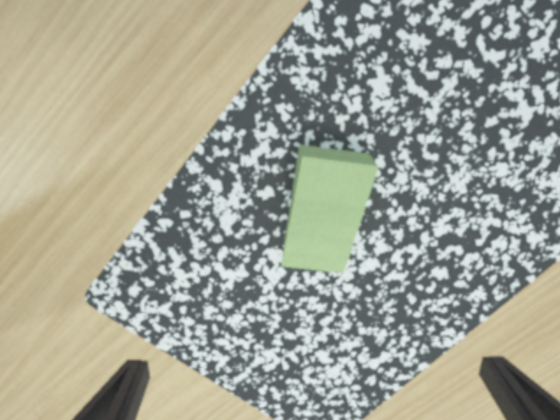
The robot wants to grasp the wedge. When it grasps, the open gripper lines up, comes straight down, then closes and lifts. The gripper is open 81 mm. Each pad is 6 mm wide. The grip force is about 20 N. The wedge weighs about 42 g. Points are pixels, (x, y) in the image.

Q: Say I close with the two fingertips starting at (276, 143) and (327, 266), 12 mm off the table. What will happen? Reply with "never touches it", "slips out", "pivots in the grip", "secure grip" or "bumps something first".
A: slips out
